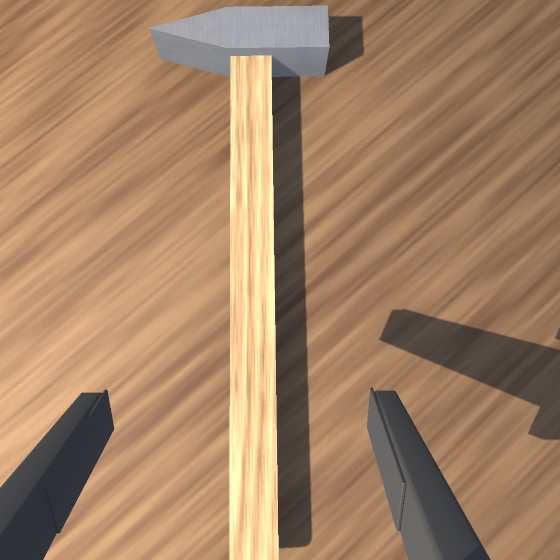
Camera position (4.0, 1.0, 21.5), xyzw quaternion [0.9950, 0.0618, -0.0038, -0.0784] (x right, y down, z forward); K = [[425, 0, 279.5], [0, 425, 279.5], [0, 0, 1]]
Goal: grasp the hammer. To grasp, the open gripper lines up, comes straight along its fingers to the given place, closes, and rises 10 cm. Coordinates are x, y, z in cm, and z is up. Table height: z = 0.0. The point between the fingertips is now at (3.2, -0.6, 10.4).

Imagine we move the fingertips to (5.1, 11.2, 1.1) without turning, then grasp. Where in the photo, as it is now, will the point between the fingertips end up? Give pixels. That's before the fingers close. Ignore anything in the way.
(325, 148)

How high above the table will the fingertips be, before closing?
1.1 cm

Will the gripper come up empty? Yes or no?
Yes

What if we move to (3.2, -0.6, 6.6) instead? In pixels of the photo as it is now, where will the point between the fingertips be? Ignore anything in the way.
(250, 392)

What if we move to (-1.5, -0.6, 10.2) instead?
(58, 384)

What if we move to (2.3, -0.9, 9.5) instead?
(207, 408)
